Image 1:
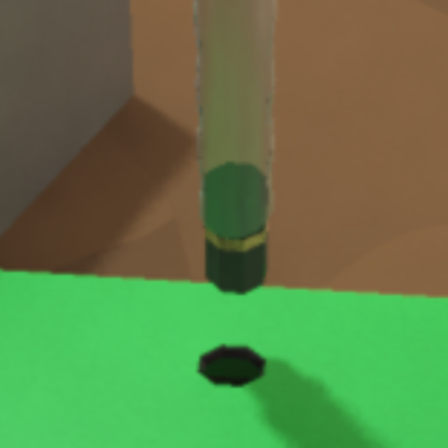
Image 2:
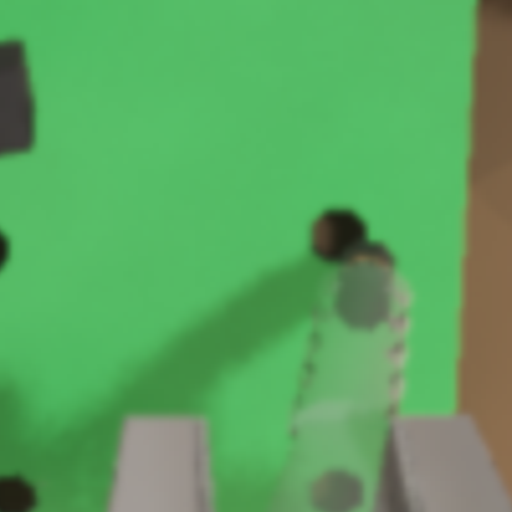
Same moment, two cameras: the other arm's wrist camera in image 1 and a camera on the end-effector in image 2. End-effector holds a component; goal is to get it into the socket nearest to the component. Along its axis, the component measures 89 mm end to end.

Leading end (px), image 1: (236, 275)
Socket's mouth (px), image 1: (231, 365)
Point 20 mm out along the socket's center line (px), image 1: (231, 203)
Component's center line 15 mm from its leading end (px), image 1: (235, 158)
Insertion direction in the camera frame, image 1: [-0.01, 0.78, 0.63]
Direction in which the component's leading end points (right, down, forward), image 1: [-0.01, 0.70, 0.71]
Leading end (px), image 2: (368, 264)
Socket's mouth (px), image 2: (338, 235)
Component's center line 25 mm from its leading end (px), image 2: (354, 354)
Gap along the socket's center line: 9.4 mm
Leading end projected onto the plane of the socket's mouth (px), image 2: (364, 236)
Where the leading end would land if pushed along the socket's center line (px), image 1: (236, 348)

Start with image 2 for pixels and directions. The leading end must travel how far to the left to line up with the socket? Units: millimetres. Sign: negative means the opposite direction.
3.0

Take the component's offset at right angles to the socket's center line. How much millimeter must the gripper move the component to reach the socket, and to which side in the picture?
3.0 mm to the left

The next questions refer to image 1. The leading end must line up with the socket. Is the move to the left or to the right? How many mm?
0.5 mm left
